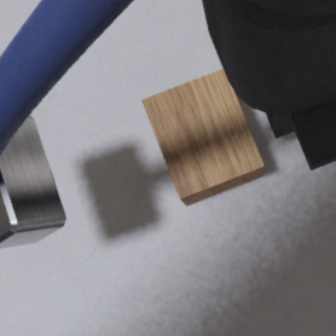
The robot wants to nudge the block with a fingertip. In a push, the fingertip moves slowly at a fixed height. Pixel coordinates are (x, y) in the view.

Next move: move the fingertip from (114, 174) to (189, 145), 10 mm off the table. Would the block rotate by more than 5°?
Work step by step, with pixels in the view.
In the view, it goes mostly right.
The center of mass is at (205, 139).
The push's line passes through the center of mass.
Pushing right, through the center of mass, slides it with almost no turn.
Answer: No
